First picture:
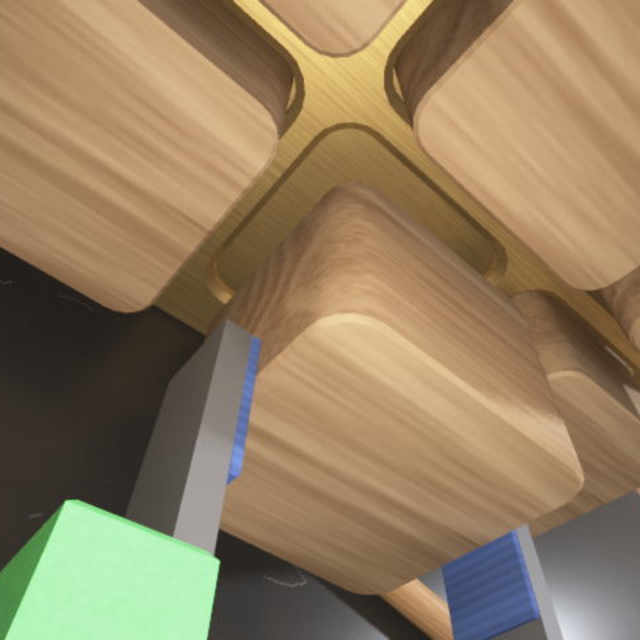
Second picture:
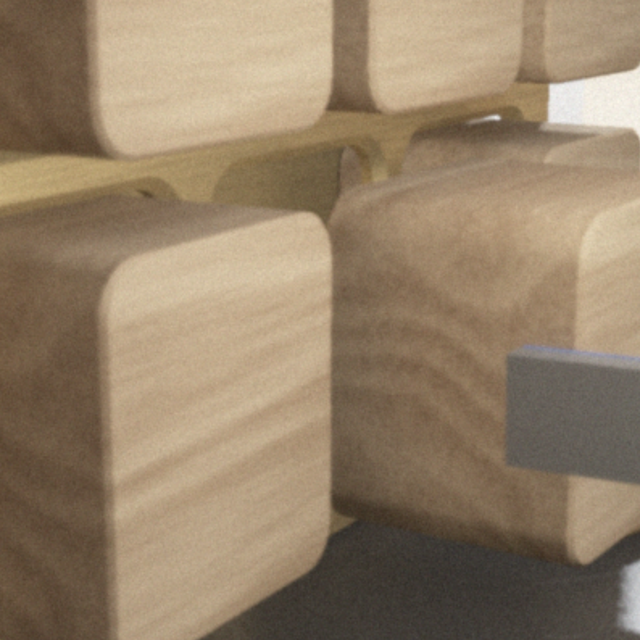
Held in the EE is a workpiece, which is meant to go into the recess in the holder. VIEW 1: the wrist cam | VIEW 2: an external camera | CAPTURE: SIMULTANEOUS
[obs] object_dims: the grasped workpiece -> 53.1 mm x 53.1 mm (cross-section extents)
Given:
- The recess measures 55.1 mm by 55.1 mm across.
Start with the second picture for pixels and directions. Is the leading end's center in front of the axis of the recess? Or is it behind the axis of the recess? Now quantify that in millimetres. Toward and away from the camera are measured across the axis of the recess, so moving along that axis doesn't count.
1.9 mm behind
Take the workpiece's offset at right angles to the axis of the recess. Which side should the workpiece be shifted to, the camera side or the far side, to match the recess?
The camera side, 1.9 mm.
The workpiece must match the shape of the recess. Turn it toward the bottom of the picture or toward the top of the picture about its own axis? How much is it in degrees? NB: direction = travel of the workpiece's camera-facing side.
1.1 degrees up
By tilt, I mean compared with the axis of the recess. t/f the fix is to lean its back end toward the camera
false
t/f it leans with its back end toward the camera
true
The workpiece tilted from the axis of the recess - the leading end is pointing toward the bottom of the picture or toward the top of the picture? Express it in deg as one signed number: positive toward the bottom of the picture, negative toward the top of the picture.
-0.9
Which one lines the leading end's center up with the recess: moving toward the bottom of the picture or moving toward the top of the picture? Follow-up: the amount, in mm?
0.5 mm down
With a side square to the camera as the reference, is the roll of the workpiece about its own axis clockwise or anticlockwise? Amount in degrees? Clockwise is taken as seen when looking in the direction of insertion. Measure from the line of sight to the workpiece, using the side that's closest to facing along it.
16.0 degrees anticlockwise
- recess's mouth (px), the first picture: (354, 273)
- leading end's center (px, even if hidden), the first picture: (362, 326)
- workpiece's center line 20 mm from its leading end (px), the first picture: (361, 389)
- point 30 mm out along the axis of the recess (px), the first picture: (357, 354)
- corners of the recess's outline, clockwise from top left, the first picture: (345, 115), (512, 264), (360, 383), (200, 281)
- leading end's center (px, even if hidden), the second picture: (409, 330)
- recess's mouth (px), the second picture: (305, 319)
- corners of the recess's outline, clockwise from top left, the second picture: (213, 176), (383, 141), (379, 433), (218, 517)
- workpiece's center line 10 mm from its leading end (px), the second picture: (462, 338)
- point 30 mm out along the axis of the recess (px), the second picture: (463, 340)
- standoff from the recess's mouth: 19.1 mm
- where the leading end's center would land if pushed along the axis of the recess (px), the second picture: (311, 317)
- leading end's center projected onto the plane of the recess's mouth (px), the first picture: (360, 277)
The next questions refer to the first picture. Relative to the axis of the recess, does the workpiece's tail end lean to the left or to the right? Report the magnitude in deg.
2.1 degrees left
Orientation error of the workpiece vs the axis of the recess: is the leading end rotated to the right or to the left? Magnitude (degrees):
2.1 degrees right
